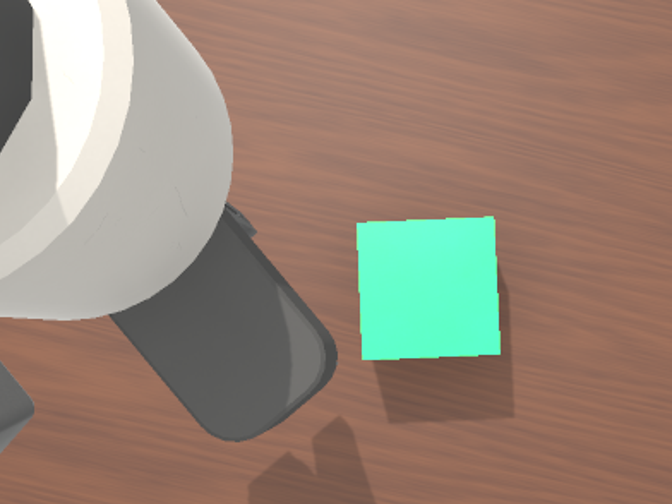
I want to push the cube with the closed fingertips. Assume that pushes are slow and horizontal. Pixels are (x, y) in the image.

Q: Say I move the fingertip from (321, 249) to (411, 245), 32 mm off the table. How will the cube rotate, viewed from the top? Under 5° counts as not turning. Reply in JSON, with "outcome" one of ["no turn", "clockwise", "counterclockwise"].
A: {"outcome": "clockwise"}
